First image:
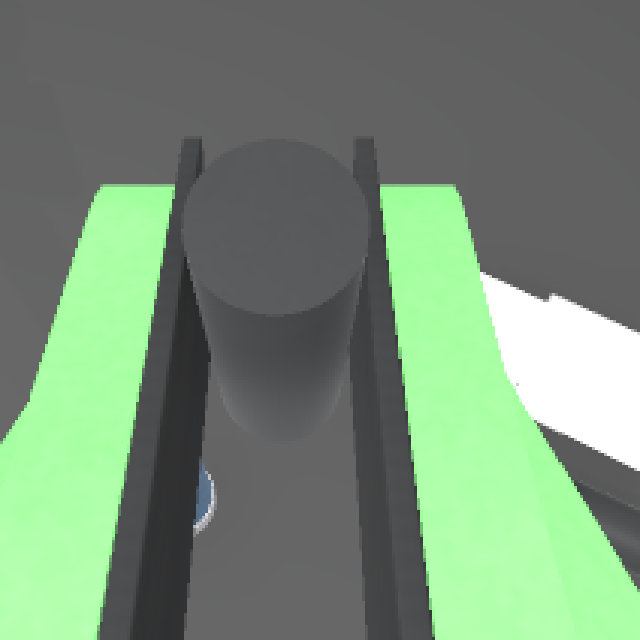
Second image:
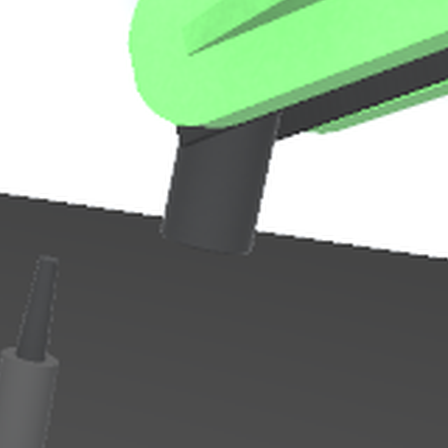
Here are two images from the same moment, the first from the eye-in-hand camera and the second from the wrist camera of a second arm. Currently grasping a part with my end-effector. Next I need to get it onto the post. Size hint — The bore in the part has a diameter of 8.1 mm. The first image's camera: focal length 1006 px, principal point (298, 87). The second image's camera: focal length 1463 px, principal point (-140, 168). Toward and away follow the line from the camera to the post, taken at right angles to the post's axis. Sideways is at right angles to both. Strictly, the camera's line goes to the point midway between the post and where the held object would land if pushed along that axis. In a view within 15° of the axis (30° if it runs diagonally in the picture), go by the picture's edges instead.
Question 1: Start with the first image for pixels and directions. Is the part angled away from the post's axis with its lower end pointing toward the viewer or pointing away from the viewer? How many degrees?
0°

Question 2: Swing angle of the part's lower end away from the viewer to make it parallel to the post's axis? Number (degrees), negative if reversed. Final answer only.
0

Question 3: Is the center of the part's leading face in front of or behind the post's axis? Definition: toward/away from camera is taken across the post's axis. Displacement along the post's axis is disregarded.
in front

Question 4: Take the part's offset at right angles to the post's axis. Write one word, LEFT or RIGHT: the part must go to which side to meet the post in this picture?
LEFT
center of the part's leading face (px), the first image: (281, 379)
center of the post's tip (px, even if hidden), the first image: (68, 336)
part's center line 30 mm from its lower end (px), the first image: (276, 252)
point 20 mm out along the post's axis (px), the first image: (12, 257)
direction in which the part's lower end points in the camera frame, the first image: [-0.01, 0.50, 0.87]
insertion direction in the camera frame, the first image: [0.00, 0.49, 0.87]
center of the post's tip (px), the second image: (49, 258)
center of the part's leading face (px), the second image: (204, 243)
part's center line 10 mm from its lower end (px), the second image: (223, 155)
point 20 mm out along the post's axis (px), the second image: (84, 73)
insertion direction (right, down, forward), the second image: [-0.16, 0.97, 0.17]
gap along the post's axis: 2.9 mm
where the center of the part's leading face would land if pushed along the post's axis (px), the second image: (199, 268)
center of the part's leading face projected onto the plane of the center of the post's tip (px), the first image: (281, 388)

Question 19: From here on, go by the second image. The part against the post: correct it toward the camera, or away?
toward the camera

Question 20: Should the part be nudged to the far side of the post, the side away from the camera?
No
